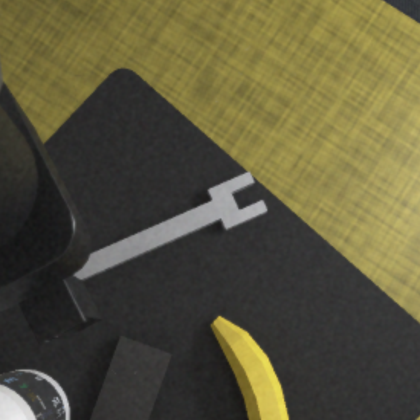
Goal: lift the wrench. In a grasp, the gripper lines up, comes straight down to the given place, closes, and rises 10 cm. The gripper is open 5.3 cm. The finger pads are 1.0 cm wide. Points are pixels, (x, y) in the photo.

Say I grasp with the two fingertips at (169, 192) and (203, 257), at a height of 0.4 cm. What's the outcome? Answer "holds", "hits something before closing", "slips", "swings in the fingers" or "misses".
holds
